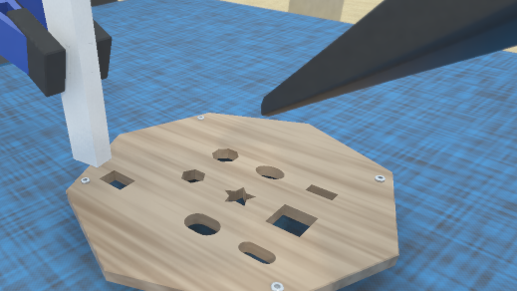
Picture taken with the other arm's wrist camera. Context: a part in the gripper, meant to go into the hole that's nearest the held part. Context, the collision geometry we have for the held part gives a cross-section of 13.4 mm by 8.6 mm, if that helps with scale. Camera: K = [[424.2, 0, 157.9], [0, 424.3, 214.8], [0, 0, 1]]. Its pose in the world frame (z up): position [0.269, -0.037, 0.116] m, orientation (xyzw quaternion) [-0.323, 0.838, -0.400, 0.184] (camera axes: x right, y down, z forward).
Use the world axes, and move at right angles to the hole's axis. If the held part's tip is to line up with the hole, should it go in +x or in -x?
-x
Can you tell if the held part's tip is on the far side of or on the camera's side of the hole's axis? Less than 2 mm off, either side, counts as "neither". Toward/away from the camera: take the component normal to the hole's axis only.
Camera's side
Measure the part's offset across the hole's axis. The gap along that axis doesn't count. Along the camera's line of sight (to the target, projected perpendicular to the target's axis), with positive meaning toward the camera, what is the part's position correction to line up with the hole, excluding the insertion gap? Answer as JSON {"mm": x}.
{"mm": -2.6}
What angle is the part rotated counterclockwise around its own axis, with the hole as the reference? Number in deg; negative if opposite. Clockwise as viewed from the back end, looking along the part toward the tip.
+7
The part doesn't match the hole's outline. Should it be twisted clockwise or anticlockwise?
clockwise
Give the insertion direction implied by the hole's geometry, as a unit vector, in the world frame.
[0.00, 0.00, -1.00]
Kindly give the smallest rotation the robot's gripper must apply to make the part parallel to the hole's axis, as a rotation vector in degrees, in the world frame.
[0, -1, 0]
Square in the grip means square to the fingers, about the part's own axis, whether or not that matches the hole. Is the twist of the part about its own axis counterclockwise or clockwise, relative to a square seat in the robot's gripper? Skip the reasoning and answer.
Counterclockwise
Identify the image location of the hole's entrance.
(117, 179)
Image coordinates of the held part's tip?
(92, 160)
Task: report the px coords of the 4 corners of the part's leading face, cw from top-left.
(76, 160), (88, 153), (109, 160), (97, 167)
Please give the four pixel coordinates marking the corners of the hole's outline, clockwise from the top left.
(98, 178), (114, 170), (135, 180), (120, 190)
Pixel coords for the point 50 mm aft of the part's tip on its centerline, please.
(71, 32)
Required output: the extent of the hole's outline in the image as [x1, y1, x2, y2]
[98, 170, 135, 190]
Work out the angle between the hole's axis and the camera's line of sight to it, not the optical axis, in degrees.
58°
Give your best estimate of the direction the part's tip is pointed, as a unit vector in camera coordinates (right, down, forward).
[0.05, 0.80, 0.60]
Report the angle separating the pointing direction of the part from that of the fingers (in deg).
68°
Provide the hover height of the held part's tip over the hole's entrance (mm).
12.7 mm
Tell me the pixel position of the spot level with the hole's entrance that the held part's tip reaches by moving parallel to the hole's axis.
(97, 185)
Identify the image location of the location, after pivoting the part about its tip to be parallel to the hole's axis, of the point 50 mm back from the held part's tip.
(71, 32)
